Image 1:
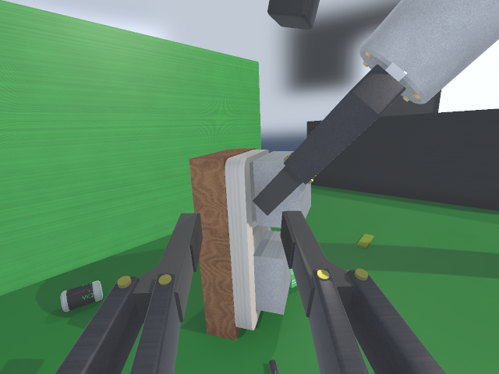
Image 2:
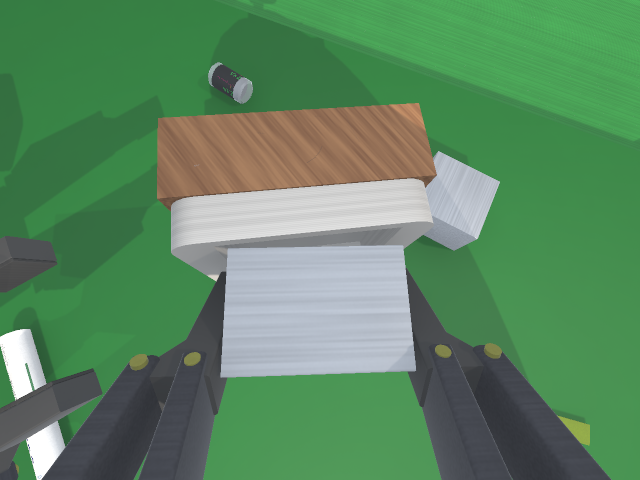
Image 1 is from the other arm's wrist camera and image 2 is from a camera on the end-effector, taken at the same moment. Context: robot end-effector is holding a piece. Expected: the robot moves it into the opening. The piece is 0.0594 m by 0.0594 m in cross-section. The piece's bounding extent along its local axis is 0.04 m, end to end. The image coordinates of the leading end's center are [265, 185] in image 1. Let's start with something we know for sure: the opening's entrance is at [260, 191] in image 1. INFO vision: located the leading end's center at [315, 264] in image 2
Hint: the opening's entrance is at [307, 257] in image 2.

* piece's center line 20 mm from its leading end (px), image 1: [285, 186]
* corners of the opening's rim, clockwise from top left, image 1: [249, 162], [266, 154], [268, 211], [252, 236]
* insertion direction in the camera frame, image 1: [-0.95, -0.03, 0.30]
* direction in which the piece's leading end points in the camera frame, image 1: [-0.92, -0.05, 0.40]
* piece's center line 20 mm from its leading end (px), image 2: [316, 311]
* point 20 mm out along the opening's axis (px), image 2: [313, 302]
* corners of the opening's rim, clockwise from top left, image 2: [213, 246], [402, 227], [363, 264], [244, 277]
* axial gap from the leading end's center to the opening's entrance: 4.5 mm
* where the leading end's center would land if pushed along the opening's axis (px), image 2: [313, 254]
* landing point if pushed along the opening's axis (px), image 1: [260, 185]

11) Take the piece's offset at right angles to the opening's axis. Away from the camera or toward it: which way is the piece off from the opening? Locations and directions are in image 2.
toward

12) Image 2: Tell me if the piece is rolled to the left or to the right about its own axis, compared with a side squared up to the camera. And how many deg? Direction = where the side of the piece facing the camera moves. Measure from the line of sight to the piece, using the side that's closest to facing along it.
1° right

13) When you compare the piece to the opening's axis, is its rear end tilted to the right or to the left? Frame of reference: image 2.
left

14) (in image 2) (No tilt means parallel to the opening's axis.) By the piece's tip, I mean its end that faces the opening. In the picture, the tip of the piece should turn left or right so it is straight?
left

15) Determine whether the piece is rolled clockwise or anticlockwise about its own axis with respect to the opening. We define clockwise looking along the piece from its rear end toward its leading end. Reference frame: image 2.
anticlockwise
